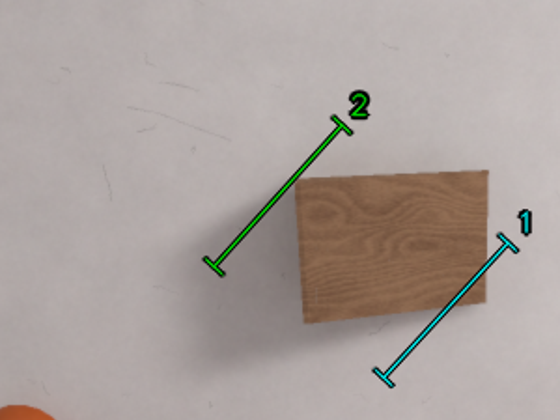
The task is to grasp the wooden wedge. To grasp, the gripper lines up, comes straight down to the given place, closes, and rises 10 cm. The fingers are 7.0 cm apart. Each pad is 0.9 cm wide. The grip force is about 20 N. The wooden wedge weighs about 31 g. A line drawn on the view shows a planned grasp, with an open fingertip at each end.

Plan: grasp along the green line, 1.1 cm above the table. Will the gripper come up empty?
Yes
